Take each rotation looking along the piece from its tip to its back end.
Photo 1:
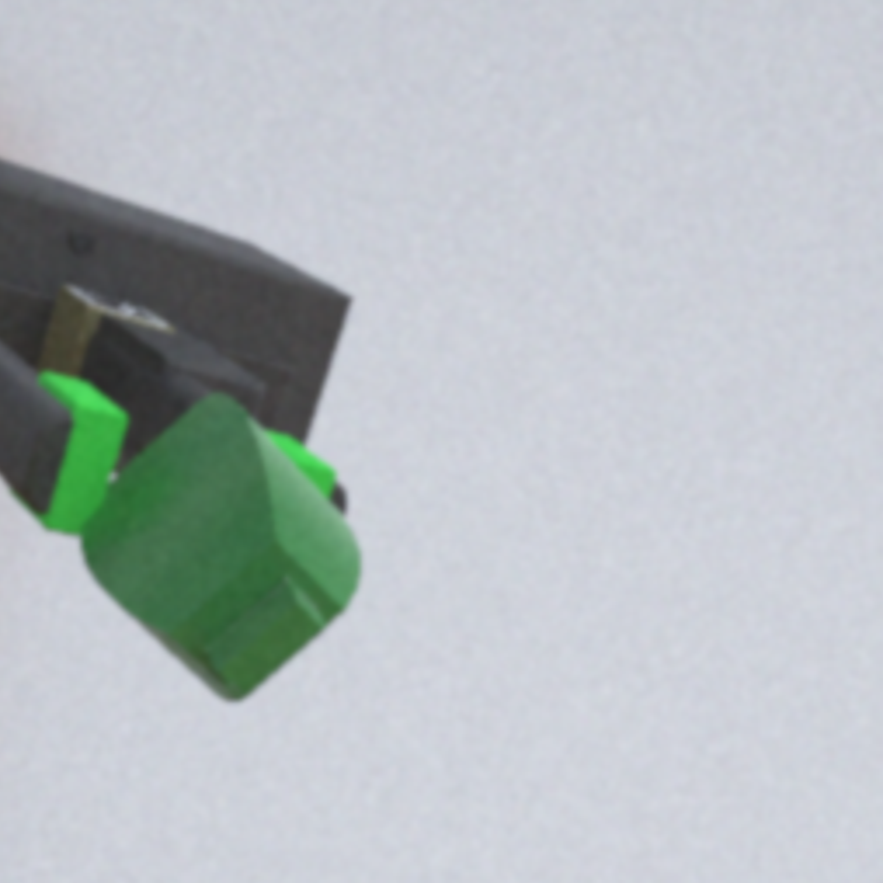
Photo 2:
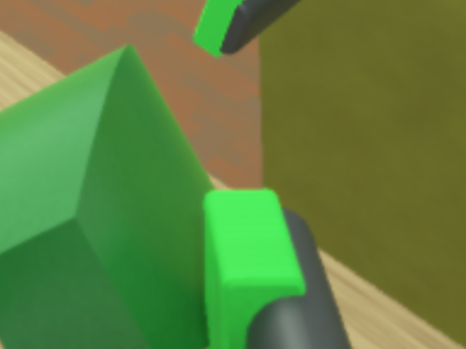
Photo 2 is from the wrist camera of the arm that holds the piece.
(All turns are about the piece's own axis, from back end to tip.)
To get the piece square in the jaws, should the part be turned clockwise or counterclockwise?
Counterclockwise

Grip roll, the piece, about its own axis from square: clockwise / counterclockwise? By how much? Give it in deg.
Clockwise, 29°
